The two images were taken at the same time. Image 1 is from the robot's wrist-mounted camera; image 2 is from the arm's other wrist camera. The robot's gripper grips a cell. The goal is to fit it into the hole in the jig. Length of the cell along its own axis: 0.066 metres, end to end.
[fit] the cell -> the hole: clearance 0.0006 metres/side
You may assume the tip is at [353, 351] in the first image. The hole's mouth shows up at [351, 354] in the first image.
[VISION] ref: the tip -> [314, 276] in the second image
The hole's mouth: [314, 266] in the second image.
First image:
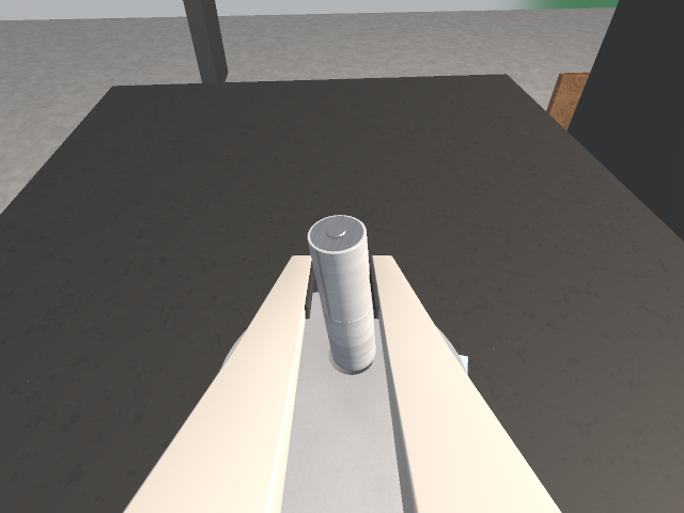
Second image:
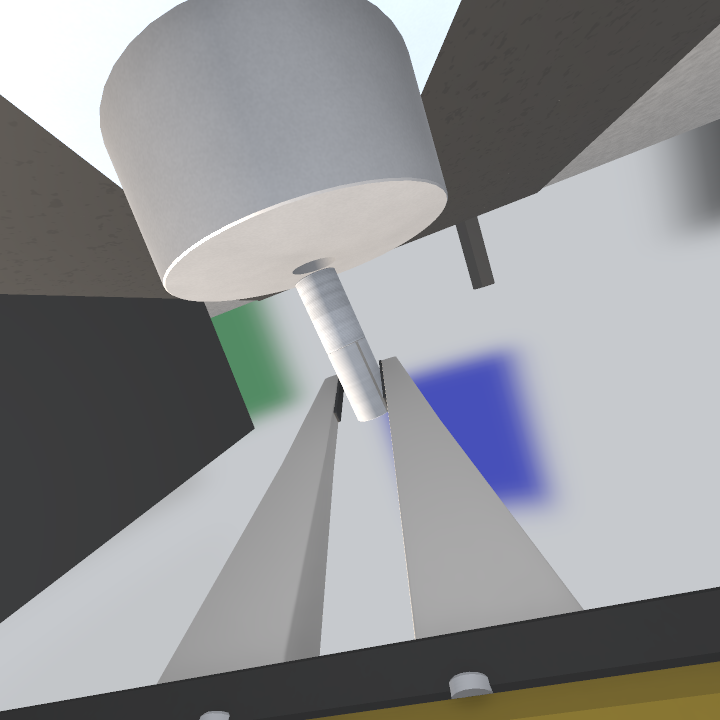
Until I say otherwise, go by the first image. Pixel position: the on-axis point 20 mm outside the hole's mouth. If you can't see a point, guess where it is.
[352, 325]
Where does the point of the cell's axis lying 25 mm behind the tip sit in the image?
[348, 314]
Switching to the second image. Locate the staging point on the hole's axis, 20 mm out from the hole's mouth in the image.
[329, 311]
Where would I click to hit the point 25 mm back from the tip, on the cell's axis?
[339, 330]
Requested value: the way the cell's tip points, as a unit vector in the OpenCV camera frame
[-0.41, -0.90, -0.12]
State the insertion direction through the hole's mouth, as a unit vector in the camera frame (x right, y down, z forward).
[-0.32, -0.94, -0.14]
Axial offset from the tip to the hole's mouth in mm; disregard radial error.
4.5 mm
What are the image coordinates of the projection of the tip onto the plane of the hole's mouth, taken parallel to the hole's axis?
[311, 266]
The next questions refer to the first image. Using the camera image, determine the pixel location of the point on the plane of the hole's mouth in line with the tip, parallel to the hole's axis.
[353, 357]
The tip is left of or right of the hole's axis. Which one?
Right
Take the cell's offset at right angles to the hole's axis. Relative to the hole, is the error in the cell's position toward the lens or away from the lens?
Toward the lens
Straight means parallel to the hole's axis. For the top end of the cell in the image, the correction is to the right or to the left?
right
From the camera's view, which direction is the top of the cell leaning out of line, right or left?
Left
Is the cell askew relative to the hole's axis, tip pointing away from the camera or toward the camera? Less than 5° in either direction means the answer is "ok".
ok
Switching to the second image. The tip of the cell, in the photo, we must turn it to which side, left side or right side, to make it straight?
right
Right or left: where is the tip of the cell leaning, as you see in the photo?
left
